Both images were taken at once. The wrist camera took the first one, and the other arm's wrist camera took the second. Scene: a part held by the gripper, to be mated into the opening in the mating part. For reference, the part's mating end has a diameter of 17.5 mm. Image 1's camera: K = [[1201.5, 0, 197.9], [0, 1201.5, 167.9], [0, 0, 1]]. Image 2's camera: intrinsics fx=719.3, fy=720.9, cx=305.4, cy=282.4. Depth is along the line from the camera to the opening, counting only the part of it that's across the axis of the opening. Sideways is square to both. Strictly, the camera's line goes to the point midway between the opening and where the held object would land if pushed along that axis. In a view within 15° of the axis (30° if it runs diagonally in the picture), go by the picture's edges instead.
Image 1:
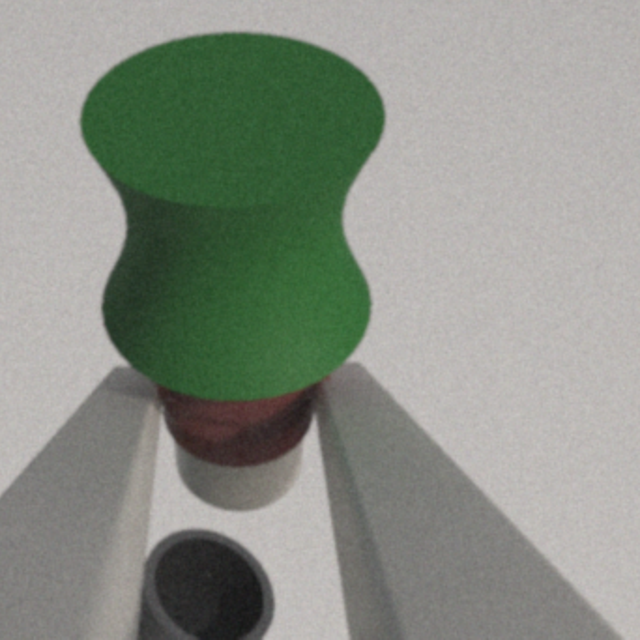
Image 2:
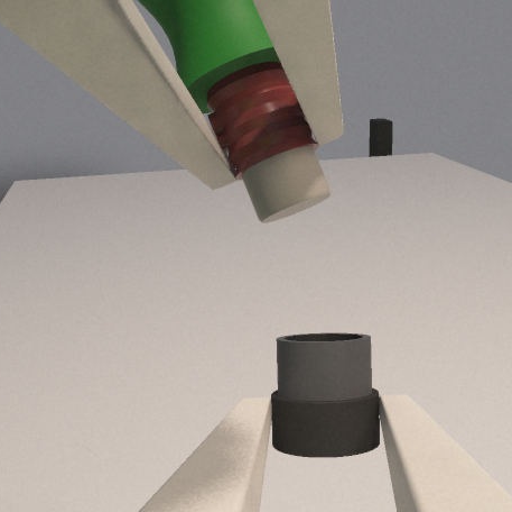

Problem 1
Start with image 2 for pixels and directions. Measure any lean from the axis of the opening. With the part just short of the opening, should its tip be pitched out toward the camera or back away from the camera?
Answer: Back away from the camera
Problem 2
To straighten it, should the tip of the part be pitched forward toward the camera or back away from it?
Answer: The tip should be pitched back away from the camera.
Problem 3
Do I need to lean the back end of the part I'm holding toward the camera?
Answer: Yes.
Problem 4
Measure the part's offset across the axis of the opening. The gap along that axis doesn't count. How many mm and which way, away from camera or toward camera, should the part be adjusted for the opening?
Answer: 1 mm toward the camera.
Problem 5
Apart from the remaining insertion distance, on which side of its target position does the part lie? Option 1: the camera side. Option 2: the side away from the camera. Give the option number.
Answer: 2
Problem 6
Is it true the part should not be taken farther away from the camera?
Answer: Yes
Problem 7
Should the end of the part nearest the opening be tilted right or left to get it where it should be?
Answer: left
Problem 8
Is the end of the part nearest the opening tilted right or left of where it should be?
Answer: right
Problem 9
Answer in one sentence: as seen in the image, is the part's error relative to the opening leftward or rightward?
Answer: Its error is leftward.
